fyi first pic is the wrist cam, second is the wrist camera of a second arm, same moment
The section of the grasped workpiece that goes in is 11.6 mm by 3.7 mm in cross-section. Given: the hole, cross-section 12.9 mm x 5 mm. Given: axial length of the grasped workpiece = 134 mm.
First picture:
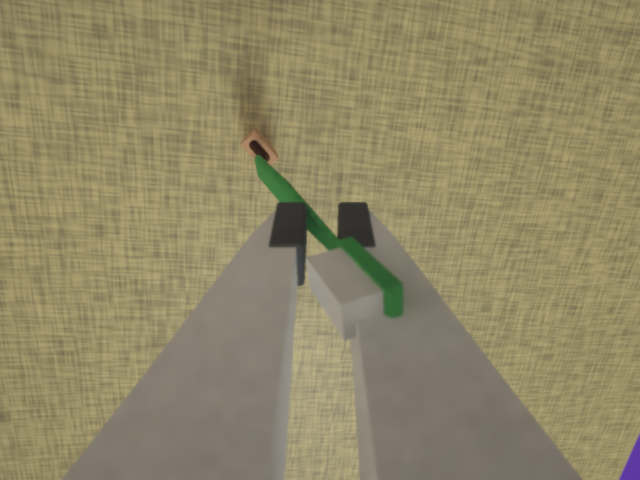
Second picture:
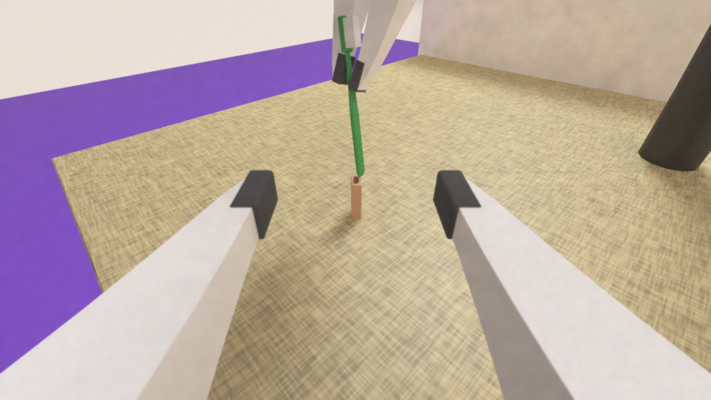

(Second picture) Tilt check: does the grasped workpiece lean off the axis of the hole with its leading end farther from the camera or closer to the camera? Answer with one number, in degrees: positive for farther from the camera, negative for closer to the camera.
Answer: -12
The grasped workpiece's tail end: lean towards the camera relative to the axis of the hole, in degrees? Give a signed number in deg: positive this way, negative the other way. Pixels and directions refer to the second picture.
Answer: -12
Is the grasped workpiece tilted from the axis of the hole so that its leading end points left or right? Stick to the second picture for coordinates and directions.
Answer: right
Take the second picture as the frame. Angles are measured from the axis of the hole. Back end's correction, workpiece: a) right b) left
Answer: a
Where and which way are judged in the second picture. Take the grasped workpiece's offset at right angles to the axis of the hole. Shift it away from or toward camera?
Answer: Toward
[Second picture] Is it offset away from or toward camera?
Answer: Away
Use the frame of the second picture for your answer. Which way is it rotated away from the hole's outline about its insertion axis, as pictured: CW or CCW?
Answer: CW
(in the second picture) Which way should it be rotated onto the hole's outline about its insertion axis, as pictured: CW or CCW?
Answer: CCW
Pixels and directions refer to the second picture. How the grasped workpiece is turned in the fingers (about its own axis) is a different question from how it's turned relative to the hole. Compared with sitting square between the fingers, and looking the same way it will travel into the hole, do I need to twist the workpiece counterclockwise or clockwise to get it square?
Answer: clockwise
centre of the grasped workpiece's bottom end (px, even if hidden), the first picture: (257, 164)
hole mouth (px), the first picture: (259, 151)
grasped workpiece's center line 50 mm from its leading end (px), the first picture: (284, 192)
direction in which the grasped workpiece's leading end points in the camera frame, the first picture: [-0.35, -0.38, 0.85]
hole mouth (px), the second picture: (356, 180)
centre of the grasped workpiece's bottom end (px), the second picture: (361, 175)
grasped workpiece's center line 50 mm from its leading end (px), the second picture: (355, 123)
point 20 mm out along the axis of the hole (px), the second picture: (355, 161)
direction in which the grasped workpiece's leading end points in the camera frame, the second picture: [0.11, 0.90, 0.43]
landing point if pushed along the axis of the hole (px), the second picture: (361, 177)
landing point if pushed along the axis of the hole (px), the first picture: (258, 164)
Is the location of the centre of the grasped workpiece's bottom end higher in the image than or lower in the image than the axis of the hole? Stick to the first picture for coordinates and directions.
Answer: lower
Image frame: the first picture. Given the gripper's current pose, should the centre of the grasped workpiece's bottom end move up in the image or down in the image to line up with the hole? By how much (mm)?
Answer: up, 6.4 mm
